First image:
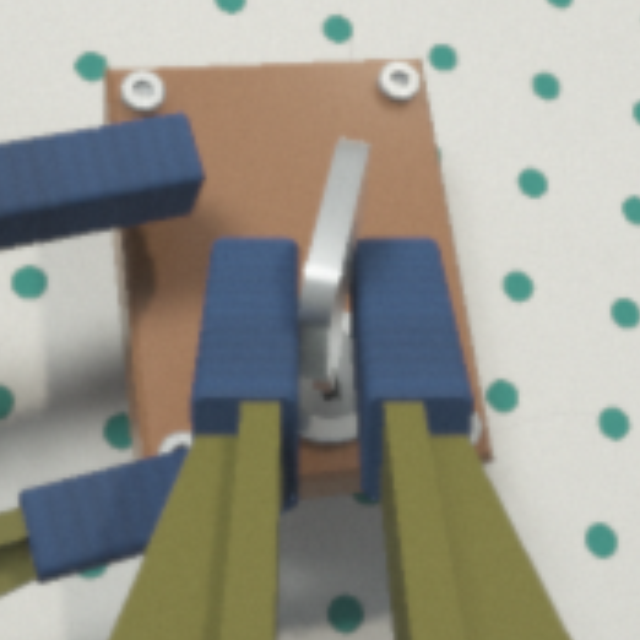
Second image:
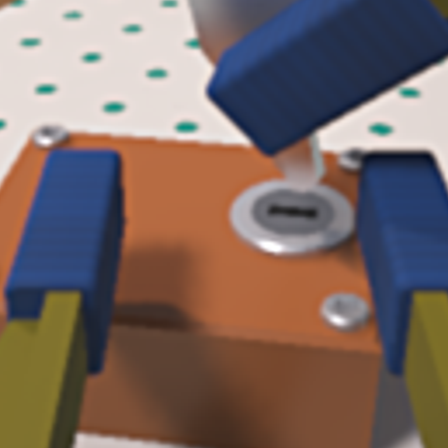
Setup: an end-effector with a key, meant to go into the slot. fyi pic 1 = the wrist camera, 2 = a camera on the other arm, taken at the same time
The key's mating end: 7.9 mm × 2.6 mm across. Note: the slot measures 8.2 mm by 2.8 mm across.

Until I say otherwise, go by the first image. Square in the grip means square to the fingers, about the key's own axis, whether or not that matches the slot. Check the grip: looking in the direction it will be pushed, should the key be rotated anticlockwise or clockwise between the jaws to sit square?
It should be rotated anticlockwise between the jaws.

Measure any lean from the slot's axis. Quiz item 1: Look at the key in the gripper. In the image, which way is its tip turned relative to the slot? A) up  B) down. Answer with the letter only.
B

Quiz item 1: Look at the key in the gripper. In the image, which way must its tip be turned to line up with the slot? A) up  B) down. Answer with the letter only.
A

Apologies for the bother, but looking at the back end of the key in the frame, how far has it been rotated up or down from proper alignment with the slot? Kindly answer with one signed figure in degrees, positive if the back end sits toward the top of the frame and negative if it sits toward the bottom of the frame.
+9.0°

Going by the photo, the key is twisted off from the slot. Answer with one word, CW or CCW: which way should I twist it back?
CCW

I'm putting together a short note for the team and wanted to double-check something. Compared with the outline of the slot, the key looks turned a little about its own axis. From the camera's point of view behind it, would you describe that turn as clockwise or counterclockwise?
Clockwise

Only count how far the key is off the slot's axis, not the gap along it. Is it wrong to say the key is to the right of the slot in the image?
Yes

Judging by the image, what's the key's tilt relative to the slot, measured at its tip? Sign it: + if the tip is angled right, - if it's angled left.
10.1°

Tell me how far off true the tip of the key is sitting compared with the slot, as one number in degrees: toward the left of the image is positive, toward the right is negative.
-10.1°

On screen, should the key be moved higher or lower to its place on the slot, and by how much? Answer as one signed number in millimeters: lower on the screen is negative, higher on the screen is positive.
+1.5 mm

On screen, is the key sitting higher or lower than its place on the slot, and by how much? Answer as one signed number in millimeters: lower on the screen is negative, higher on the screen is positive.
-1.5 mm
